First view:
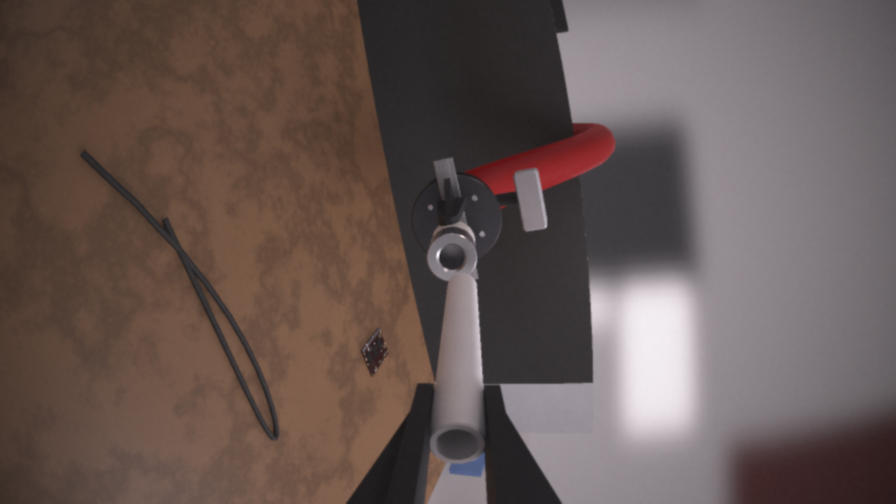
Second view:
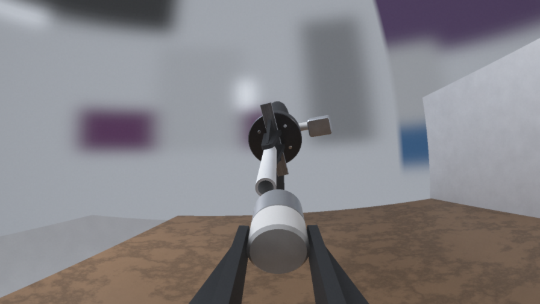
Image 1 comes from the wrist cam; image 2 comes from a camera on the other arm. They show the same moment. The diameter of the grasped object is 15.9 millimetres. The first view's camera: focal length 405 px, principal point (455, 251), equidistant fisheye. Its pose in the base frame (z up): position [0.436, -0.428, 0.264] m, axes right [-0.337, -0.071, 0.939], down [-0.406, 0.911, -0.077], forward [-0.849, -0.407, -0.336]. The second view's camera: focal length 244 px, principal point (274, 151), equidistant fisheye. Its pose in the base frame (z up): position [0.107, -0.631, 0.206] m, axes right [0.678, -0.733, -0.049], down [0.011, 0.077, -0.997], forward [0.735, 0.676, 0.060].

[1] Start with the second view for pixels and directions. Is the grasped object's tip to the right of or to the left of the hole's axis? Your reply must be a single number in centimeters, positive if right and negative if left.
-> -0.9

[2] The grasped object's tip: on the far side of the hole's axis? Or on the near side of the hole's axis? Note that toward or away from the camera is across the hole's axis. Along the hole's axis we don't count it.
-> near side

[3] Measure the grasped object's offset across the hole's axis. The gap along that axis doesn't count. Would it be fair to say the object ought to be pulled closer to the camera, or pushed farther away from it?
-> pushed
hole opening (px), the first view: (451, 258)
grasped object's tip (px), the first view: (462, 286)
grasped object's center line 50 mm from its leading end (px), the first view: (460, 325)
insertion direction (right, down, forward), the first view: [0.02, -0.26, 0.96]
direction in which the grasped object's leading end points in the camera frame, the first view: [0.03, -0.26, 0.96]
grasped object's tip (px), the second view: (265, 187)
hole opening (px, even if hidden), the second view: (278, 211)
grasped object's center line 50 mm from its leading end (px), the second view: (268, 168)
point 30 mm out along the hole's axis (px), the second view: (277, 193)
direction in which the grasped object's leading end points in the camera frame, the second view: [-0.01, 0.22, -0.98]
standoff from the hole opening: 2.9 cm
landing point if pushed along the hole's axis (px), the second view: (263, 204)
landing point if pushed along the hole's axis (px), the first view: (462, 270)
